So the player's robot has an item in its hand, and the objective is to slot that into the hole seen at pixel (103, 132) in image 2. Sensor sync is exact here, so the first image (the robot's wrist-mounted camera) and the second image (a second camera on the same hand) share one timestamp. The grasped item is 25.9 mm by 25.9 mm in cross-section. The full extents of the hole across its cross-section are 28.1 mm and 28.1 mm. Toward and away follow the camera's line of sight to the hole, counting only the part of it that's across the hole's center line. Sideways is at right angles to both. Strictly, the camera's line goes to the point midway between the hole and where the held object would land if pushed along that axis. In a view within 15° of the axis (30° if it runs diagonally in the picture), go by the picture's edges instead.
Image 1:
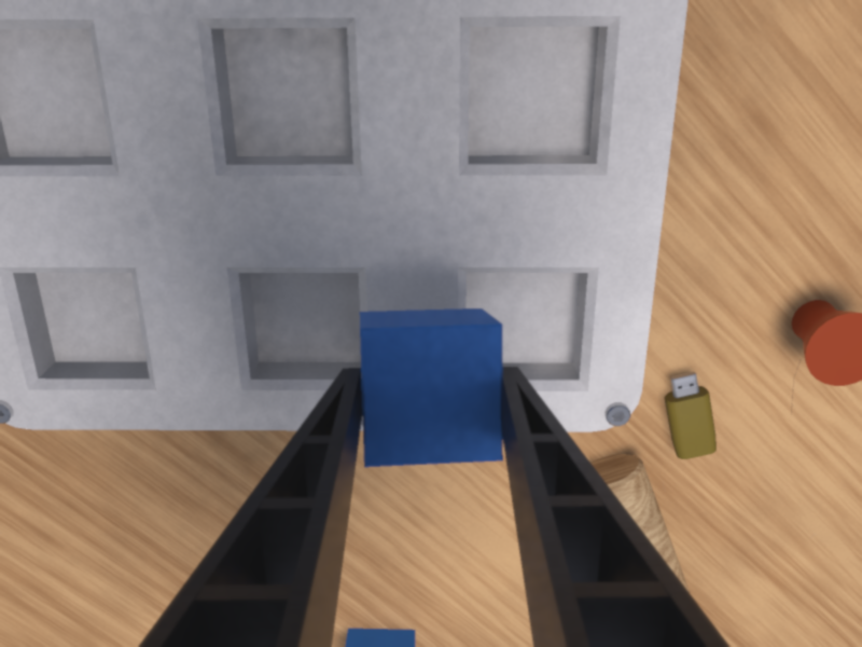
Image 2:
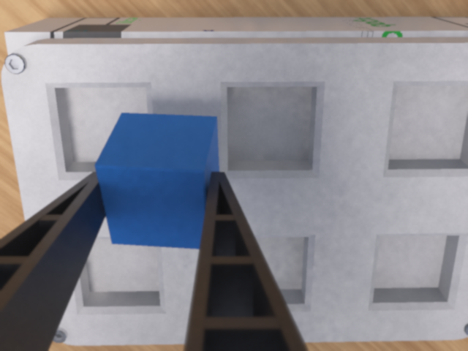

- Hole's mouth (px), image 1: [525, 331]
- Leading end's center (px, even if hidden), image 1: [422, 369]
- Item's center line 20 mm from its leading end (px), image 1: [430, 390]
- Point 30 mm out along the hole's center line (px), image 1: [539, 392]
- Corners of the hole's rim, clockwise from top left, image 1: [466, 275], [589, 275], [580, 384], [465, 383]
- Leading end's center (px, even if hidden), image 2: [173, 153]
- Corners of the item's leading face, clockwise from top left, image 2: [123, 113], [215, 116], [218, 189], [135, 185]
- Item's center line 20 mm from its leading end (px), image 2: [158, 198]
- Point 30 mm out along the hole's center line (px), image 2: [78, 167]
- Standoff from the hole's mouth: 20 mm
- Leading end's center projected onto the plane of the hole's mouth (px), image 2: [179, 131]
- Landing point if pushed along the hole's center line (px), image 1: [424, 332]
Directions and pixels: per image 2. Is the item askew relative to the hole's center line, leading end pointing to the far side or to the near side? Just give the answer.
Near side
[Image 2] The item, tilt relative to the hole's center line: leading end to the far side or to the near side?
Near side
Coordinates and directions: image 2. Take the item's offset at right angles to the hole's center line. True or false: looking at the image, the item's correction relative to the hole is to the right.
False
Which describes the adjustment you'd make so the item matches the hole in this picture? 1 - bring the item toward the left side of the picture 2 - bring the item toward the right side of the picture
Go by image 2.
1
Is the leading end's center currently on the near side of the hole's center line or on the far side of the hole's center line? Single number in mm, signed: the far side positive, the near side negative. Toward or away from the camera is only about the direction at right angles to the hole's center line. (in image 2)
-11
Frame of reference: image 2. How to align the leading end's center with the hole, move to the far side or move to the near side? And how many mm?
Far side, 11 mm
